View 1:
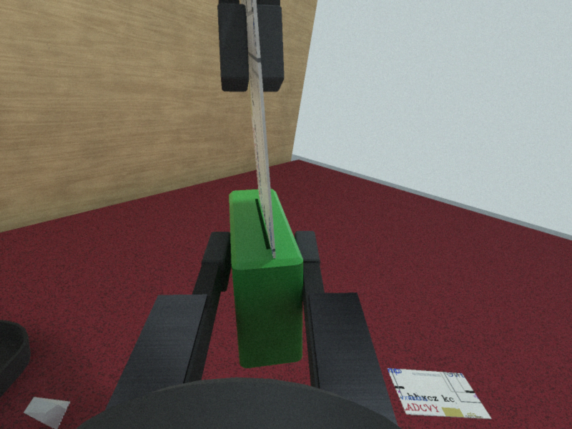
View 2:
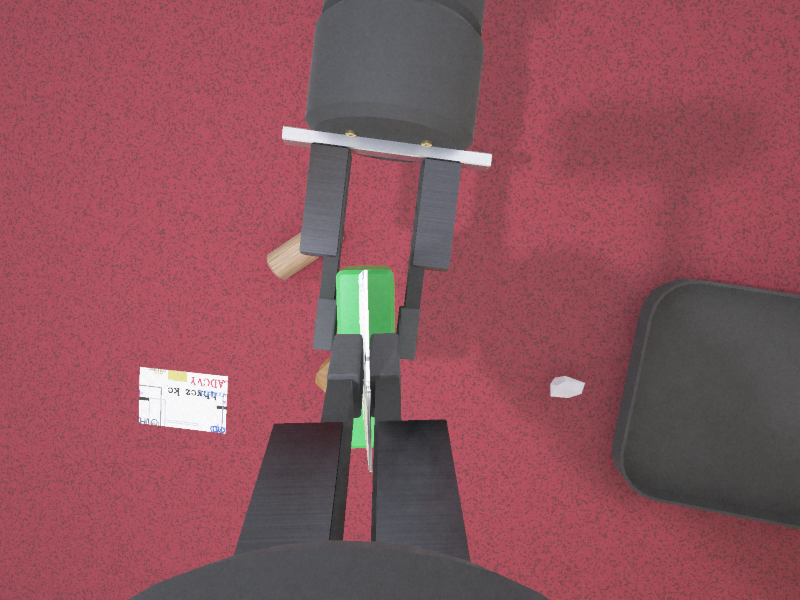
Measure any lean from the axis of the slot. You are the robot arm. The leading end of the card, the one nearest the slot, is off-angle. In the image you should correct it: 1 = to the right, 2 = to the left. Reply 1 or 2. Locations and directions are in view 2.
1
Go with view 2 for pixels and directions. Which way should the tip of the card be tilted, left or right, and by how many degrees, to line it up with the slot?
Right, 2.9 degrees
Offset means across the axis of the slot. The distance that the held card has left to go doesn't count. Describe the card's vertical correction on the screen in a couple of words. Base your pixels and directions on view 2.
Move it down
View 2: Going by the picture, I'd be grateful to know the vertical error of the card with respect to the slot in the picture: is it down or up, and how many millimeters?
Up, 7.8 mm
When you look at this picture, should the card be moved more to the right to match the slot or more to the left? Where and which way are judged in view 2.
right
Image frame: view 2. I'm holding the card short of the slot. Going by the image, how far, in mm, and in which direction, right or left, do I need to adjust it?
1.4 mm, right
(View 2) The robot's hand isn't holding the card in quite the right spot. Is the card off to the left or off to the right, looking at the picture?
It's off to the left.
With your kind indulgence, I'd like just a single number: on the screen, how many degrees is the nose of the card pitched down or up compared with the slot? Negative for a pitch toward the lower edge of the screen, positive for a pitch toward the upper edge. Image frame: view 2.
-4.4°
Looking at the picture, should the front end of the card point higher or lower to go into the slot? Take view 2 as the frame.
higher
